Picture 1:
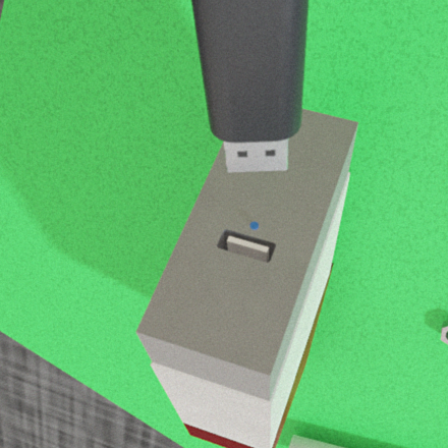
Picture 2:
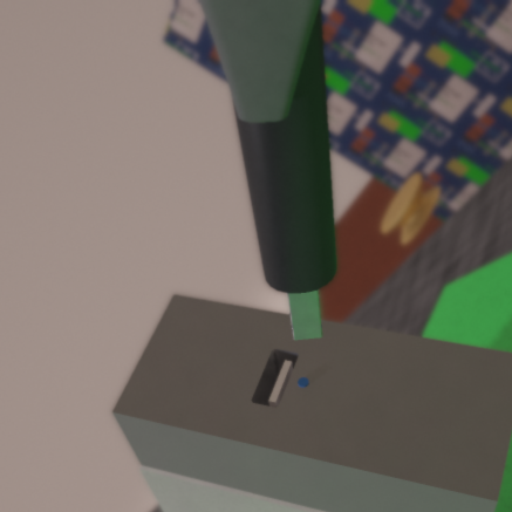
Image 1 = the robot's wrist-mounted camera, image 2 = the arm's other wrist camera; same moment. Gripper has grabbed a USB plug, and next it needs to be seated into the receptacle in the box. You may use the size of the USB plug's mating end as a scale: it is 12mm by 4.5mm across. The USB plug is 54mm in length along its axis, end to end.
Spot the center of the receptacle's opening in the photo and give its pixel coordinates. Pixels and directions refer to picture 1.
(246, 245)
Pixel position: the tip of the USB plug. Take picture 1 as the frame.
(256, 162)
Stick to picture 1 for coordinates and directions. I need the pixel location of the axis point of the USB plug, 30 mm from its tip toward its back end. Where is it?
(251, 39)
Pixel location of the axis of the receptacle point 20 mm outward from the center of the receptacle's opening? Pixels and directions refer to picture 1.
(243, 193)
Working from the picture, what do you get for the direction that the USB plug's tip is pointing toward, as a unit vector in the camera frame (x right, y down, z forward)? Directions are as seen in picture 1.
[0.04, 0.42, 0.91]
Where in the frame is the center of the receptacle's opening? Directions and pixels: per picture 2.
(275, 377)
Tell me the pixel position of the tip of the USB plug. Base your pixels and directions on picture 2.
(306, 310)
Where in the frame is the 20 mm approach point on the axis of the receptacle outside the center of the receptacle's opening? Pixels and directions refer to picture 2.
(261, 302)
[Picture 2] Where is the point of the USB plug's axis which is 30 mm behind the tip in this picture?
(286, 142)
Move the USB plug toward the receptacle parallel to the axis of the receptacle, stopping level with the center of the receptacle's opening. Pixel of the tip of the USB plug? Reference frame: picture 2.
(315, 386)
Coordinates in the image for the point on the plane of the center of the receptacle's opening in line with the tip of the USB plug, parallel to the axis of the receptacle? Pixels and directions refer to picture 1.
(258, 218)
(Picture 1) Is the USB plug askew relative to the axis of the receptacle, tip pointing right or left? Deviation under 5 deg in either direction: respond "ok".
ok
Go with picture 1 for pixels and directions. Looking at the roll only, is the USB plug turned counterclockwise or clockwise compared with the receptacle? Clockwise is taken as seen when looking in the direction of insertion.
Counterclockwise
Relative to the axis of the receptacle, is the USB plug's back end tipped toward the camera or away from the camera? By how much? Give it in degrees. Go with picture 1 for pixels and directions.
0 deg
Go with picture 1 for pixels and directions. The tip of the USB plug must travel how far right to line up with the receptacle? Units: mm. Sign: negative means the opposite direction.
-3
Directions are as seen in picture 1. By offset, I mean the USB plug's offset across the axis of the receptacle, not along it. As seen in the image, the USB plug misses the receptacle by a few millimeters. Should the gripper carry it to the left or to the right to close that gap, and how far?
To the left, 3 mm
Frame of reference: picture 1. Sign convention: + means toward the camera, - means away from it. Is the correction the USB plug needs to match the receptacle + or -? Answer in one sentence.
The correction is +.
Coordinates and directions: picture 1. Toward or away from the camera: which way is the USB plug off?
Away from the camera
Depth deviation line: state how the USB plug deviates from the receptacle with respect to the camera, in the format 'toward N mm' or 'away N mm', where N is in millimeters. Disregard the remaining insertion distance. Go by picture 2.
toward 3 mm
